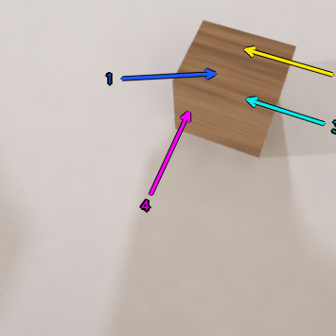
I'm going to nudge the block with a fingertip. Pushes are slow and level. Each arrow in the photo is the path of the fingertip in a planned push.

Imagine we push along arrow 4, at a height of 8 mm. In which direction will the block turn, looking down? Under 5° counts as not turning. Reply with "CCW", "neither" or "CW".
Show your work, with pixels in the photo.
The push goes from (150, 193) to (188, 112).
In the photo, it goes mostly up.
The center of mass is at (231, 90). Projected to the push's height, it's at (229, 104).
The push's line passes left of the center of mass.
Pushing up, left of the center of mass, turns it clockwise.
Answer: CW
